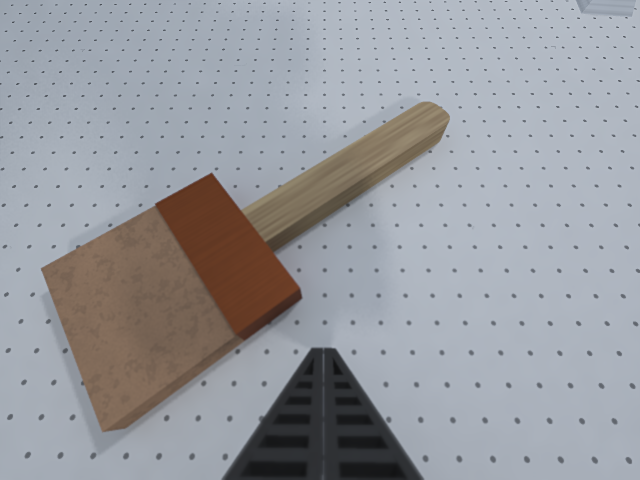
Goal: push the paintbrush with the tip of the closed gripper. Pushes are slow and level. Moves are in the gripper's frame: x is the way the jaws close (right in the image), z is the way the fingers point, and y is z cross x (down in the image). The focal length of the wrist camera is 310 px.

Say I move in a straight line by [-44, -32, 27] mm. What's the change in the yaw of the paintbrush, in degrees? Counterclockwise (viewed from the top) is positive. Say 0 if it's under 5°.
-20
